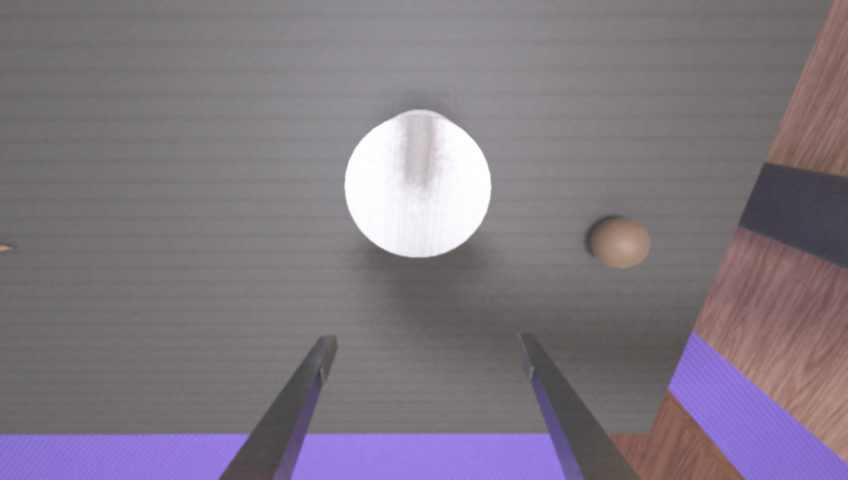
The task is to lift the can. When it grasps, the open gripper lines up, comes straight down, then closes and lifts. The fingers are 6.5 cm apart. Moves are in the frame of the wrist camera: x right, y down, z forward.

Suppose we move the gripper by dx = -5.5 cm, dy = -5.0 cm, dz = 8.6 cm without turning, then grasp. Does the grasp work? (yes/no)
no

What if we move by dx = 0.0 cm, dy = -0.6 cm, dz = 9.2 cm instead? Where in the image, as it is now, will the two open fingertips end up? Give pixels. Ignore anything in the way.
[375, 287] and [474, 286]

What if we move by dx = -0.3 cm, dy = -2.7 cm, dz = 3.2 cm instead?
[350, 260] and [490, 259]

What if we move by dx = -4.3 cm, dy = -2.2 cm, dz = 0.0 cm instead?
[219, 280] and [397, 278]

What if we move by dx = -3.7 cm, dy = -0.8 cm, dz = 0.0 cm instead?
[236, 319] and [415, 318]
